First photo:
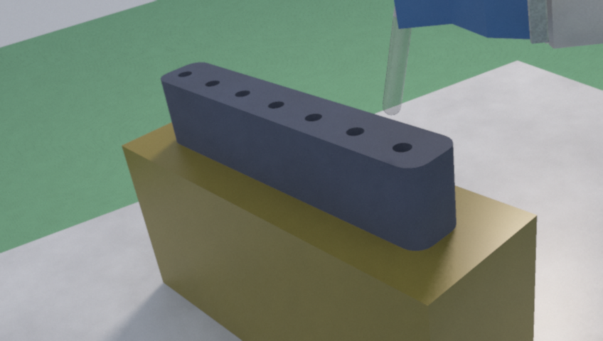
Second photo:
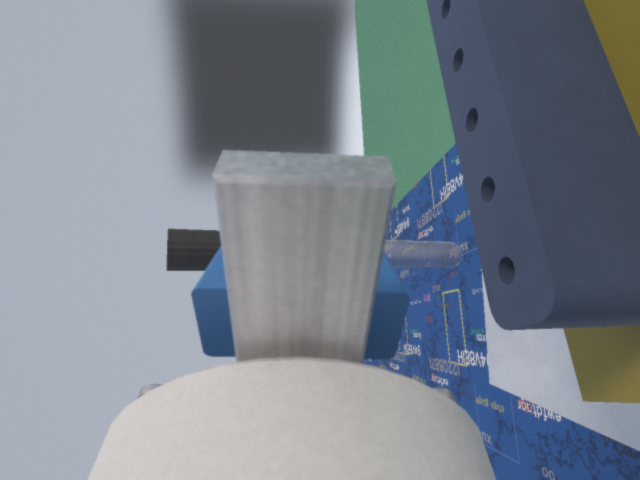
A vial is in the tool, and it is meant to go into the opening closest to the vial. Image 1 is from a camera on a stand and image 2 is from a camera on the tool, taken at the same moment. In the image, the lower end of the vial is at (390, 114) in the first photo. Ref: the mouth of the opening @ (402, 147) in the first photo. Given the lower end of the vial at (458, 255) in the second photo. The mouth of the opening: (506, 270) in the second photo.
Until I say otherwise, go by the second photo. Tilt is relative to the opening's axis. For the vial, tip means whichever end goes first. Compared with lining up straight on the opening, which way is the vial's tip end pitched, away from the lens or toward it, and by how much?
Away from the lens, 14°
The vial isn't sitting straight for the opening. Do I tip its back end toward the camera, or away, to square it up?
Away
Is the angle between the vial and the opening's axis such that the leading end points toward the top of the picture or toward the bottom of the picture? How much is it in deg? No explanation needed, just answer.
1° down
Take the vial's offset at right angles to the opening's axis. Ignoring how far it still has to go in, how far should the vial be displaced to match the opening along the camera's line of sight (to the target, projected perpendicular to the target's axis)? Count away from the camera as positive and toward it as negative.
-1.6 mm
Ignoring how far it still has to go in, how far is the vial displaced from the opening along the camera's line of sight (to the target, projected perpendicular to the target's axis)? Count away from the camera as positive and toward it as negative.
+1.6 mm
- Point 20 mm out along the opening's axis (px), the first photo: (399, 107)
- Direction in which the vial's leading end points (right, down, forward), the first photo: [-0.07, 0.92, 0.38]
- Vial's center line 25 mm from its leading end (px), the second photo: (392, 253)
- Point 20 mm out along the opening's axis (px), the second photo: (447, 271)
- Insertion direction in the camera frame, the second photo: [0.99, -0.01, 0.11]
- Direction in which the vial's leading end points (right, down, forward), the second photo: [0.94, 0.03, 0.35]
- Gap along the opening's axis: 15.2 mm
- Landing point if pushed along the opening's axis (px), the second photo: (502, 254)
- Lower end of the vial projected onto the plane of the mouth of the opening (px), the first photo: (393, 144)
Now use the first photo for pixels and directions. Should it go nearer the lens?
Yes
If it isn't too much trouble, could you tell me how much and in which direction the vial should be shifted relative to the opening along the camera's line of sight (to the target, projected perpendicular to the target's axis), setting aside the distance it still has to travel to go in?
3.7 mm toward the camera
